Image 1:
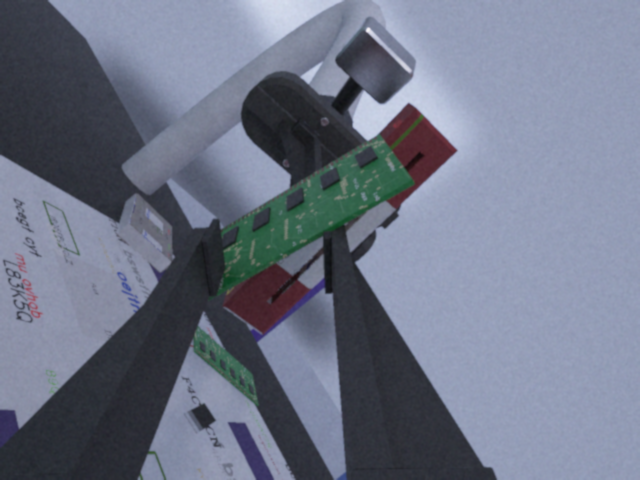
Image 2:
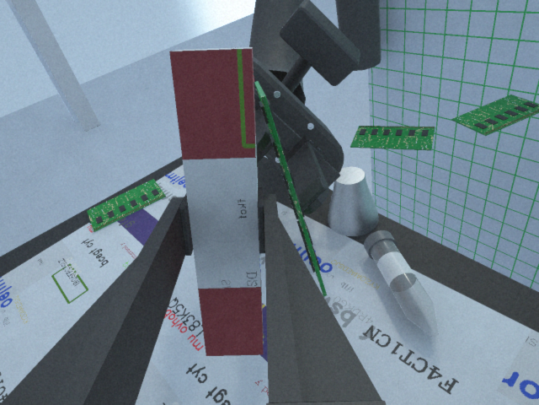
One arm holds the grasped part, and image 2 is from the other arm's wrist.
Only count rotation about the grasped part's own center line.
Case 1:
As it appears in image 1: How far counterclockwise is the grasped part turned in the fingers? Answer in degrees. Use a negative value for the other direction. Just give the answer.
+30

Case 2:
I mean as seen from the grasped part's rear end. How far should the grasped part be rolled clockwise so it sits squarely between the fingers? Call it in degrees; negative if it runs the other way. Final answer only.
+30

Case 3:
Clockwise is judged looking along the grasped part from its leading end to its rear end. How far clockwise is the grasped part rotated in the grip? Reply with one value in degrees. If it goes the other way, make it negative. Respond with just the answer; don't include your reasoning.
+30

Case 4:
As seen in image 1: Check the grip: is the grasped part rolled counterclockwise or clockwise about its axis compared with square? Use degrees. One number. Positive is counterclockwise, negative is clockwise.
+30
